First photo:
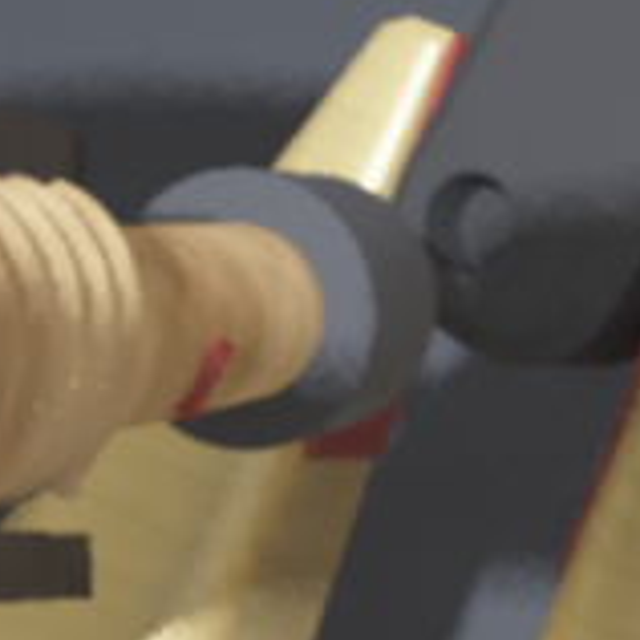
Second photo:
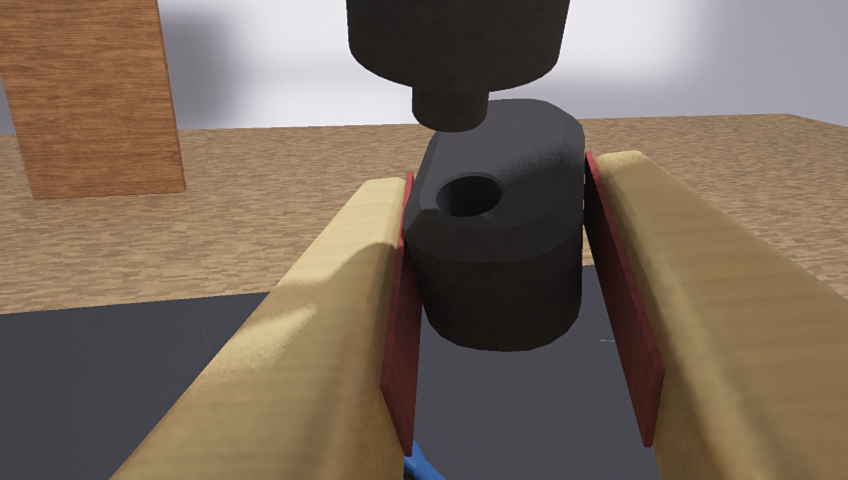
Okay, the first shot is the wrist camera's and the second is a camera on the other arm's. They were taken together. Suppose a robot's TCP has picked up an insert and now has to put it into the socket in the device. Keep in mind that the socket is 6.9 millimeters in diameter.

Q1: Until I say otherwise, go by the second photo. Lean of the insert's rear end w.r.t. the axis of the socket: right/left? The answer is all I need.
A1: Right

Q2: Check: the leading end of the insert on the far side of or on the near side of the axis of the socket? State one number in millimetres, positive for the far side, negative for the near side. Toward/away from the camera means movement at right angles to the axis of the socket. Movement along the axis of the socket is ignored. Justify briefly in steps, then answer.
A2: The second photo: tip at (449,113), socket at (468,193)
The first photo: tip at (345,297), socket at (466,224)
Let g be the gap along the axis, d the offset away from the second photo's camera, and s the offset to the right in the second photo
s ≈ -0.6 mm
In the second photo it looks 6.6 mm out along the axis: 0.8 g + 0.6 d = 6.6
In the first photo it looks 5.7 mm across the axis (down is positive): -0.99 d + 0.13 s = 5.7
Solving: g = 12.6 mm, d = -5.8 mm
Final answer: -5.8

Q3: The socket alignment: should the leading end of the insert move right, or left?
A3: Right

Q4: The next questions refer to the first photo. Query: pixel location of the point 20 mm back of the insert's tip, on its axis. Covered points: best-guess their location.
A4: (223,314)

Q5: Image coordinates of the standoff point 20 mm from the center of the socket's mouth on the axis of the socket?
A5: (316,200)

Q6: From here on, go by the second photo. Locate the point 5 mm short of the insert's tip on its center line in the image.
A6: (453,53)

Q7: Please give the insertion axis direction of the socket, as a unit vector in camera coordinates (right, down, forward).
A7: [0.17, 0.74, 0.65]

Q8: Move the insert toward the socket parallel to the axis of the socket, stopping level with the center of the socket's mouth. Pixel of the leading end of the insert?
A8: (467,230)

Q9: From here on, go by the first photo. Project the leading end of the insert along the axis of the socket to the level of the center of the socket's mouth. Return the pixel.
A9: (436,304)

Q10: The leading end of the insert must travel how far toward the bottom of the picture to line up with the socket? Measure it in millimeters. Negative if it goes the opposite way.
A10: -5.6

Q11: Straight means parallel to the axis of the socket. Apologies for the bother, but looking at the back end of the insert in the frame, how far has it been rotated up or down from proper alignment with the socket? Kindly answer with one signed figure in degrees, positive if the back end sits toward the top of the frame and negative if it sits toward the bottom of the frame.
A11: -3°

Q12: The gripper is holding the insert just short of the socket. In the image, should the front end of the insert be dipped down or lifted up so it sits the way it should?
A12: down
